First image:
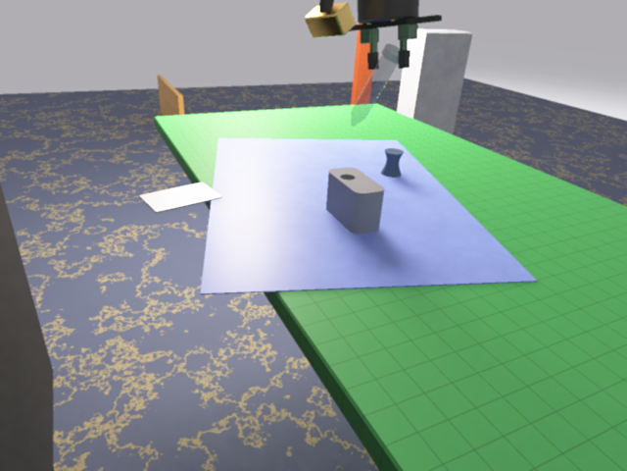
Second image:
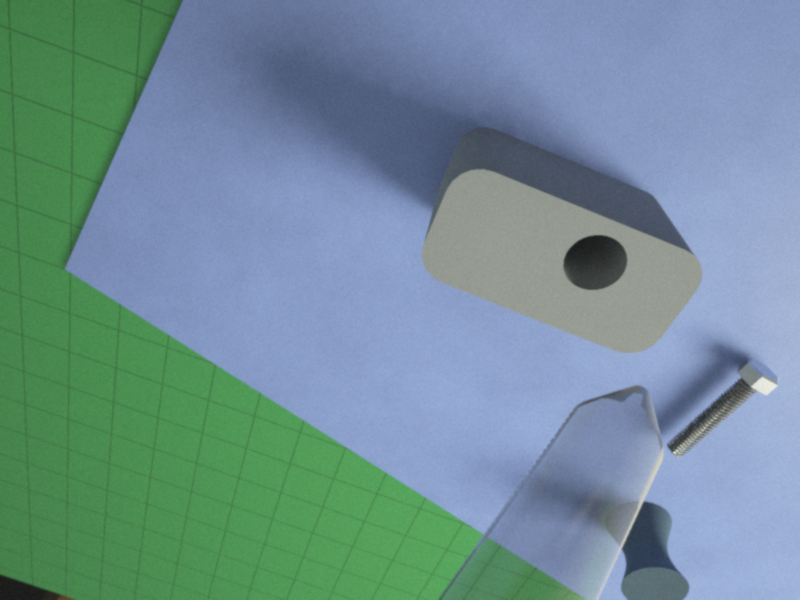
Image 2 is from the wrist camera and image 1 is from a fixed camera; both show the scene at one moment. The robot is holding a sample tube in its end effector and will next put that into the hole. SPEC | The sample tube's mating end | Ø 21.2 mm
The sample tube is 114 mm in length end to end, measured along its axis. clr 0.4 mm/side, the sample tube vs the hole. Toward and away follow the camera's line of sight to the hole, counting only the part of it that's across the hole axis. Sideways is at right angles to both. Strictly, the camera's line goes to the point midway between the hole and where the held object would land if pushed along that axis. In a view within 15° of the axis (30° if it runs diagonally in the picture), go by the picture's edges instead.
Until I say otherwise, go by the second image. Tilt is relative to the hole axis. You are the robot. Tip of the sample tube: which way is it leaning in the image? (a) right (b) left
a
